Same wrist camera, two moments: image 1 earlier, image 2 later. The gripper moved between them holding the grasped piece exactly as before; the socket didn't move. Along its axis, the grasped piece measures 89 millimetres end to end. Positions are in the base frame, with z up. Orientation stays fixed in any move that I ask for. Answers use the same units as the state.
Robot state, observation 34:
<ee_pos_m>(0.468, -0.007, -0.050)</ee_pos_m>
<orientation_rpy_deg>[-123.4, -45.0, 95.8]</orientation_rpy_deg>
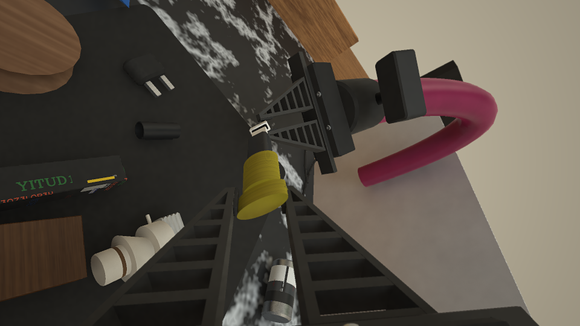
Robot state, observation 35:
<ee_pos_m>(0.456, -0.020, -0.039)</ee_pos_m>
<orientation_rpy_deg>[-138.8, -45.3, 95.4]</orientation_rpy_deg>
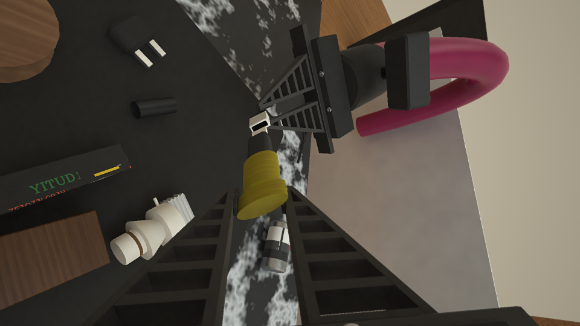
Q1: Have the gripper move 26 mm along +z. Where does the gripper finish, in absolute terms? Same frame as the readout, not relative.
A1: (0.456, -0.020, -0.013)

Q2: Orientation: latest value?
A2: [-138.8, -45.3, 95.4]

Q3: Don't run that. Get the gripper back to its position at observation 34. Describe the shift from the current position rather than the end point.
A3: (0.012, 0.013, -0.011)
